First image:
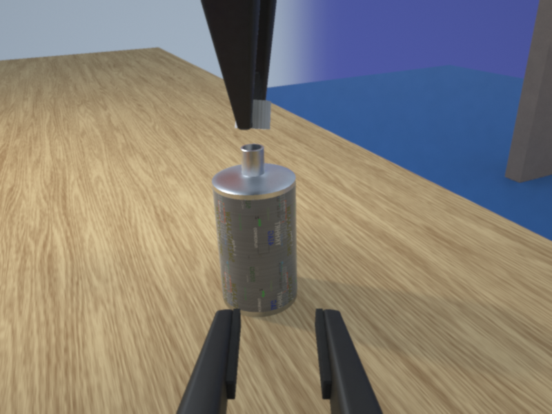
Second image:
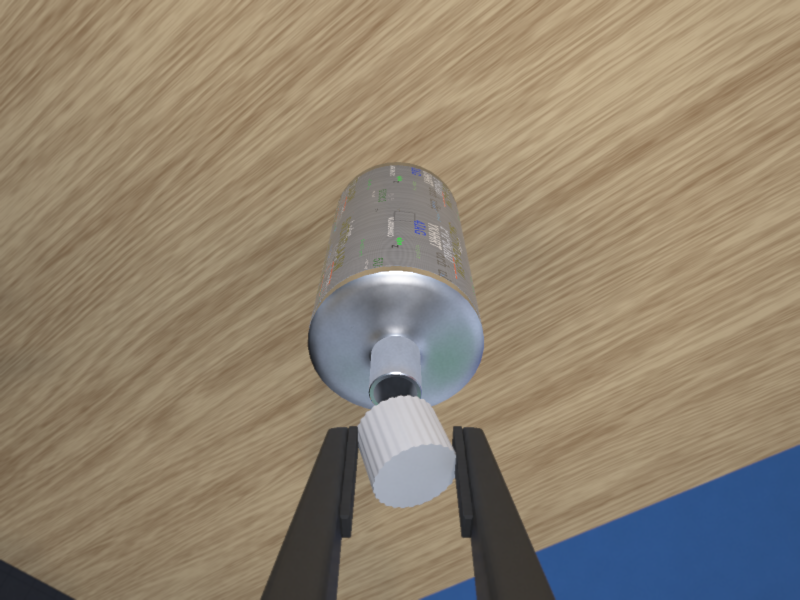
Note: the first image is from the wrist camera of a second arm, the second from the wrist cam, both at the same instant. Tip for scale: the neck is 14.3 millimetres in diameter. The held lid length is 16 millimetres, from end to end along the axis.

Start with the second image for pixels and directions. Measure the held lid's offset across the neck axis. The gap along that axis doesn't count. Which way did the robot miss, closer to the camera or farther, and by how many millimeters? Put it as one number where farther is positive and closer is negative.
+0.8 mm
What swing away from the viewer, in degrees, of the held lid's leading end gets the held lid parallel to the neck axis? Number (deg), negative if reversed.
+1
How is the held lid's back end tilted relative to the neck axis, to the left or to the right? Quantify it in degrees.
17 deg right
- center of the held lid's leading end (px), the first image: [252, 128]
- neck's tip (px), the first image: [252, 147]
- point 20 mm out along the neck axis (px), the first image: [250, 114]
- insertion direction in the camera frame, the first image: [0.03, 0.90, 0.43]
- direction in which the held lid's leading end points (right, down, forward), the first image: [-0.04, 0.99, 0.15]
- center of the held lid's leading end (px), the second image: [396, 427]
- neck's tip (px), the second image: [395, 393]
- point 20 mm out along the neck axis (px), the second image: [394, 450]
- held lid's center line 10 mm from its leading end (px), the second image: [408, 456]
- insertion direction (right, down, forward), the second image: [0.00, -0.54, 0.84]
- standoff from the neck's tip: 11.5 mm
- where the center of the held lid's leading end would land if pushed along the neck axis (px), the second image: [396, 396]
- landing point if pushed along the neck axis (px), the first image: [253, 147]
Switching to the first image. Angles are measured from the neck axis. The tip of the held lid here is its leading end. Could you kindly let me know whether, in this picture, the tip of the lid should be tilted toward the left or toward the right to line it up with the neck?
The tip should be tilted toward the right.
